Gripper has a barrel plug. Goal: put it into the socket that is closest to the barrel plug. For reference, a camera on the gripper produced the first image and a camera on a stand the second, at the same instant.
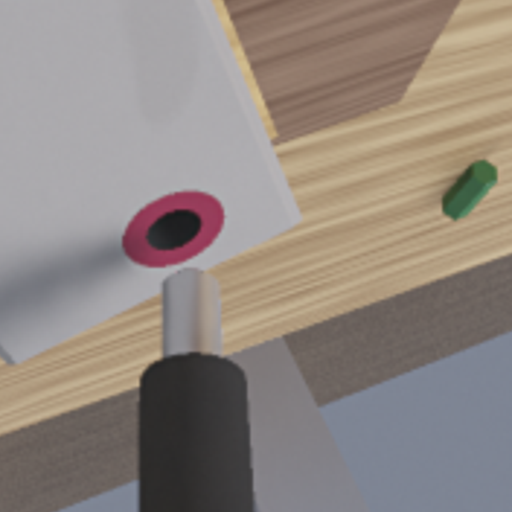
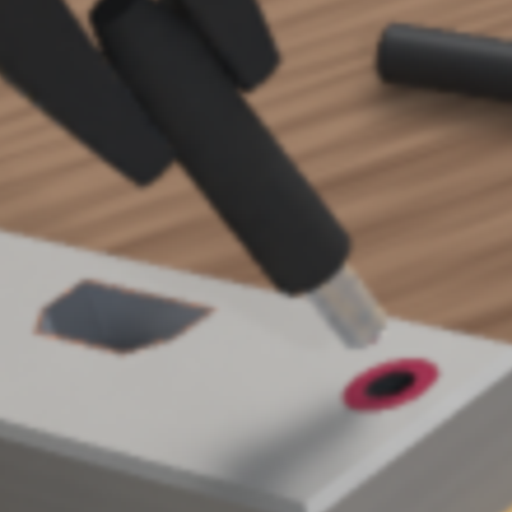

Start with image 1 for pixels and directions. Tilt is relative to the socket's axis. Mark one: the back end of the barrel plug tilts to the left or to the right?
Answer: left
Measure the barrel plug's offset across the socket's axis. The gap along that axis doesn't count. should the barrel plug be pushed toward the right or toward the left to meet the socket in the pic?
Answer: toward the right
